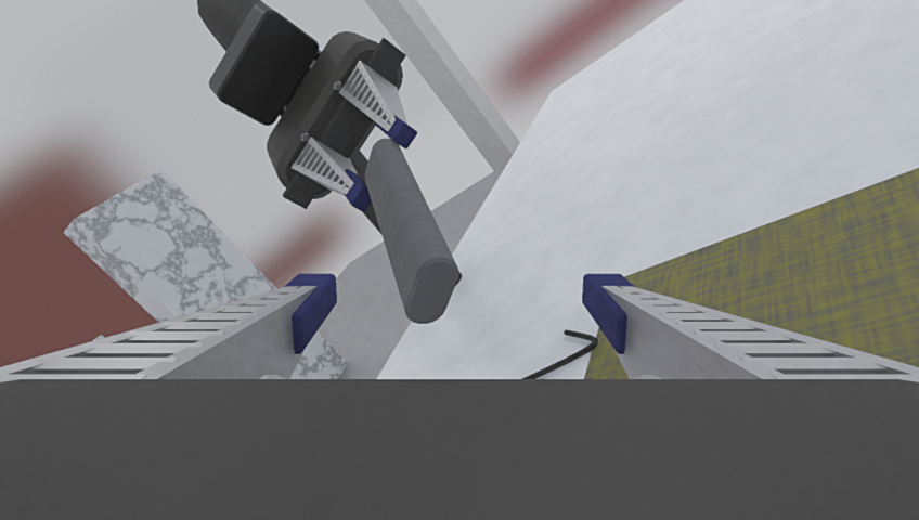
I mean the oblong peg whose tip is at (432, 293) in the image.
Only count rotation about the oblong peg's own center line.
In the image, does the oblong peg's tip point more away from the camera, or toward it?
Toward
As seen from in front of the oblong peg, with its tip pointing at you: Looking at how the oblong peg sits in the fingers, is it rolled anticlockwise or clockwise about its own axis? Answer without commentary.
Anticlockwise
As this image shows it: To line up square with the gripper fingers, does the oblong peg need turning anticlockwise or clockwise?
Clockwise
